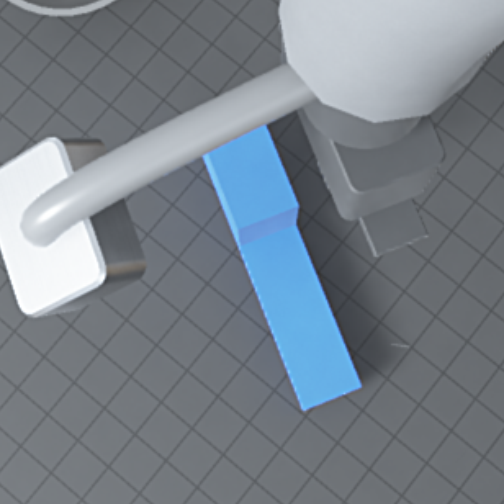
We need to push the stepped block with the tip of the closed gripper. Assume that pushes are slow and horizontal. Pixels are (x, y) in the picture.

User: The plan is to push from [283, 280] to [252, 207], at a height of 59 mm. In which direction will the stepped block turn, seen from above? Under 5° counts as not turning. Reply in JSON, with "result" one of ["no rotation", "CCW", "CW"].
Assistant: {"result": "no rotation"}
